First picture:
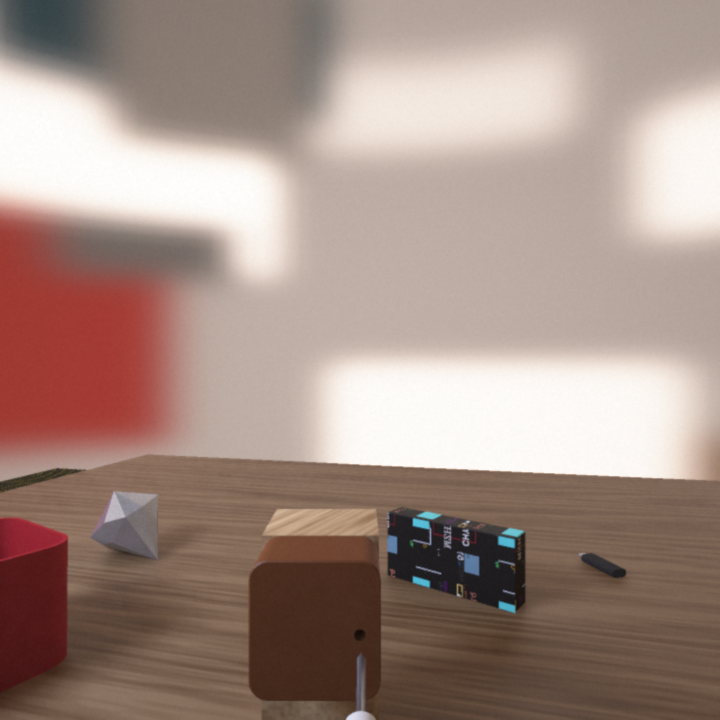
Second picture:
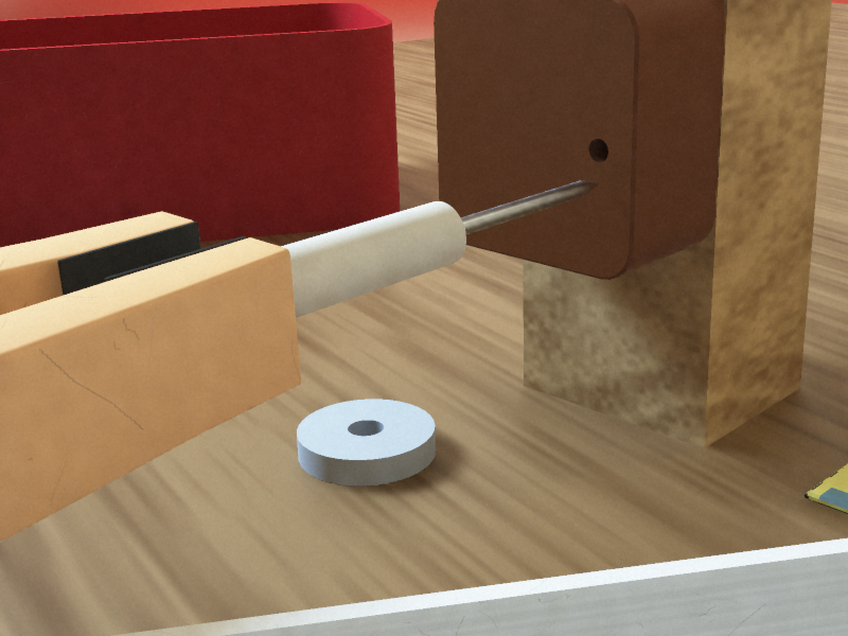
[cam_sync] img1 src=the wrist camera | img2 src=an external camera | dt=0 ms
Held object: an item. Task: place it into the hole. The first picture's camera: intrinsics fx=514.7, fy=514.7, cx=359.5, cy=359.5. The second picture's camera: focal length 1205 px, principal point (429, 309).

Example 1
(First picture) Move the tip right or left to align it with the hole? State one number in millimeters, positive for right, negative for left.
-0.6
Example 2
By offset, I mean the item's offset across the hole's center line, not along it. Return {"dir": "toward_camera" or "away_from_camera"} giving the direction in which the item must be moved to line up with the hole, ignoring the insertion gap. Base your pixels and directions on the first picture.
{"dir": "toward_camera"}
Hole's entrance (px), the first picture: (359, 635)
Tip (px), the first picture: (361, 652)
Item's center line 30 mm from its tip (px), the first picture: (361, 704)
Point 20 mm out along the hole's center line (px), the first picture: (359, 665)
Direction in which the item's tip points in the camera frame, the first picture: [0.01, 0.02, 1.00]
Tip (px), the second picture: (597, 183)
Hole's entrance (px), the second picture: (598, 150)
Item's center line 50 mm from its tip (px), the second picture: (405, 245)
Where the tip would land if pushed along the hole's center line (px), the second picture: (600, 182)
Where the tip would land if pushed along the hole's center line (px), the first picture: (361, 651)
